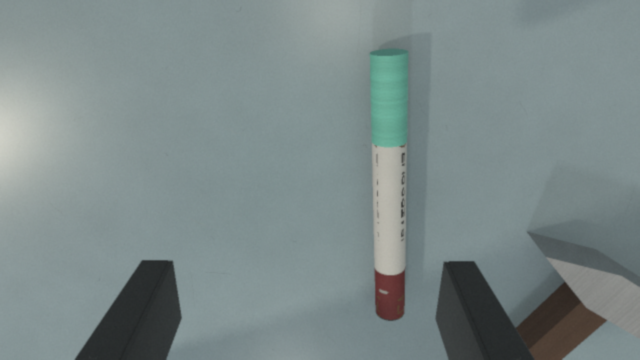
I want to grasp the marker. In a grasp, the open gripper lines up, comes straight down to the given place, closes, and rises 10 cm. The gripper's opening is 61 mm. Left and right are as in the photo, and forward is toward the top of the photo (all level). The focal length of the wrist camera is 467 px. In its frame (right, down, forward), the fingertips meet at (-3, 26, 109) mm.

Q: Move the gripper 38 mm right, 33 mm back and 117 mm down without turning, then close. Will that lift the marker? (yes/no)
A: yes

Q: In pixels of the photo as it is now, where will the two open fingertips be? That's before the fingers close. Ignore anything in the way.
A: (328, 191) and (452, 191)

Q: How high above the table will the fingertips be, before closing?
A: 5 mm

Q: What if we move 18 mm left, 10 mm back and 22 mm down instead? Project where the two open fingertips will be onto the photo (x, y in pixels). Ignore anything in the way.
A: (140, 268) and (355, 269)

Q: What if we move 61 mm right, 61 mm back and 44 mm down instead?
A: (393, 345) and (555, 345)

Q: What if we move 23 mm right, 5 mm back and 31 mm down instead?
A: (286, 237) and (490, 238)
